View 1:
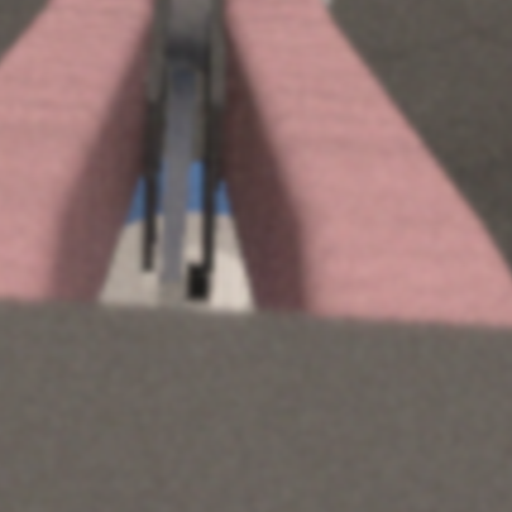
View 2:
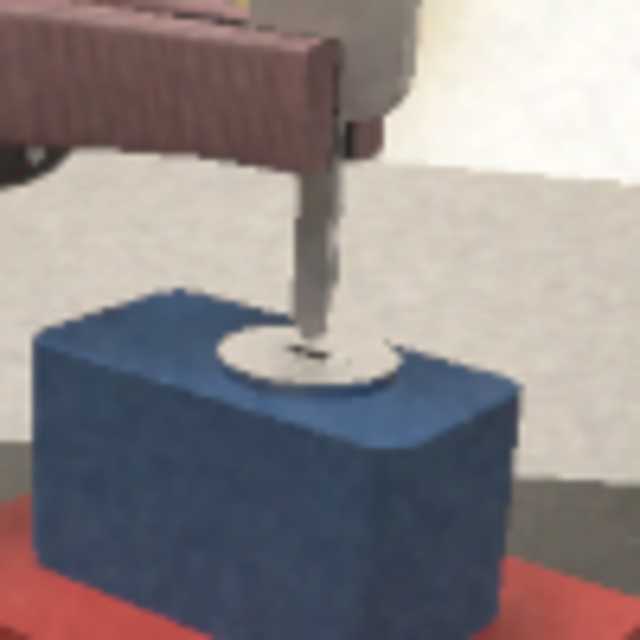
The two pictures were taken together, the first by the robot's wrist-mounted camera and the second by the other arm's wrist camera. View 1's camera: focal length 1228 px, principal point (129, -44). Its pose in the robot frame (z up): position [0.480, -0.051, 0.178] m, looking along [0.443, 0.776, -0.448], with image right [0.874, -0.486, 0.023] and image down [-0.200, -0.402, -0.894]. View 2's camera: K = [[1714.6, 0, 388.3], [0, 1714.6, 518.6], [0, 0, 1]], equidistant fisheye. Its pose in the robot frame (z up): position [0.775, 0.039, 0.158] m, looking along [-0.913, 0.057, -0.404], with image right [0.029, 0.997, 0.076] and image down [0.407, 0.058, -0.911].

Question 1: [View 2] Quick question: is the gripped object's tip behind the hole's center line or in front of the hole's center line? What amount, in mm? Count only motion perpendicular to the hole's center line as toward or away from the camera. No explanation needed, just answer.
behind, 4 mm

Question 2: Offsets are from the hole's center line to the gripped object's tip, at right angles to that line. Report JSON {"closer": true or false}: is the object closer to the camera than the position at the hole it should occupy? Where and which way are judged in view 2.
{"closer": false}
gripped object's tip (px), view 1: (170, 282)
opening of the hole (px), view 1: (198, 282)
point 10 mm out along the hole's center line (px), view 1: (202, 213)
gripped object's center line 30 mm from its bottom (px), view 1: (184, 59)
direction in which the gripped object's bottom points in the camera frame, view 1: [-0.04, 0.89, 0.45]
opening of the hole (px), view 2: (308, 353)
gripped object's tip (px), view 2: (313, 338)
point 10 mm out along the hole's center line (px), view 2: (313, 286)
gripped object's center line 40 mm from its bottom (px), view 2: (329, 64)
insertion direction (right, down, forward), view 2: [-0.08, 0.91, 0.40]
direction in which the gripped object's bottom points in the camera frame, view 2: [-0.07, 0.91, 0.41]
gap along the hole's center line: 1 mm
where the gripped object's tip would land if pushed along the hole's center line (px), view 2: (312, 345)
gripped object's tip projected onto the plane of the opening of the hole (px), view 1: (169, 289)

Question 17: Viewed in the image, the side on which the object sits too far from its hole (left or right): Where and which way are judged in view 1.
Left
